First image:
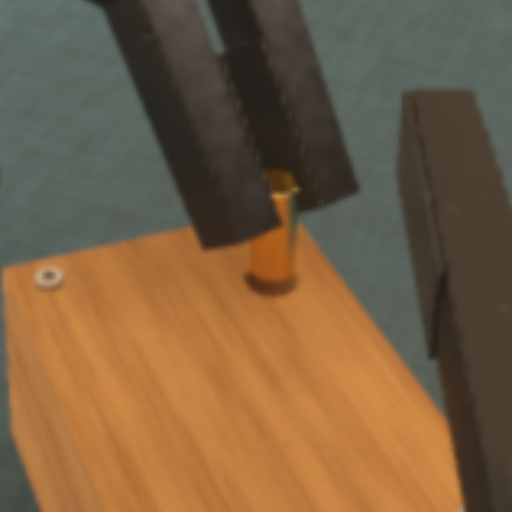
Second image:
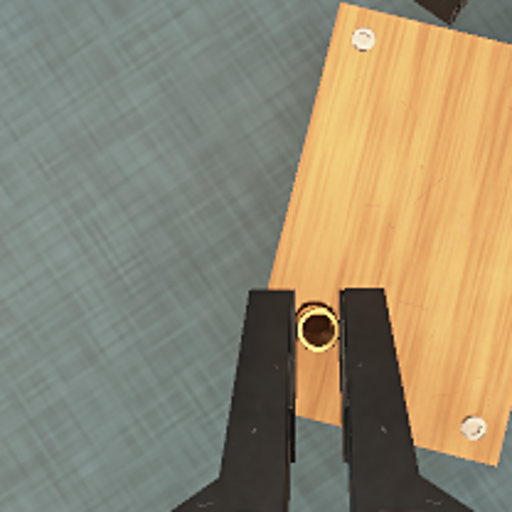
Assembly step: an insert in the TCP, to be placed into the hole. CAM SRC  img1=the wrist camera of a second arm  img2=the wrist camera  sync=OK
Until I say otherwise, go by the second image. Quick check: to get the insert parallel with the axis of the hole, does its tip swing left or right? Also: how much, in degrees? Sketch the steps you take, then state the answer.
Tip at (315, 325)
10 mm back along its center line: (317, 328)
If it were straight, that would be at (314, 330)
The difference has a component of 2.2 px right
At about 6.27 px/mm, that's 2.2 / 6.27 = 0.4 mm
Its tail end leans asin(0.4 / 10) = 2° that way, so its tip points left
=> right, 2°
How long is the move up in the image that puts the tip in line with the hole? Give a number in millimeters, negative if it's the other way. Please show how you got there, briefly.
Tip at (315, 325), hole at (315, 324)
Gap along the axis ≈ 2.4 mm
Pushed straight in, it lands at (315, 324)
Its miss has a component of 0.6 px down in the image
Scale that way ≈ 5.84 px/mm
Offset = 0.6 / 5.84 = 0.1 mm
=> 0.1
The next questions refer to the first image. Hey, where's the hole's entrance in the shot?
(272, 278)
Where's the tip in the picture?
(272, 265)
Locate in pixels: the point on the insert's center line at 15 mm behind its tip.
(274, 181)
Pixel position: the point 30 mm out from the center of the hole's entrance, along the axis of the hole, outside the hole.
(278, 101)
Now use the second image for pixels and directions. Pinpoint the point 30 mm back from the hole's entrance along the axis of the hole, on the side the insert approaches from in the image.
(314, 341)
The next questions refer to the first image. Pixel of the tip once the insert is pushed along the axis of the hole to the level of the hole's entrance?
(271, 278)
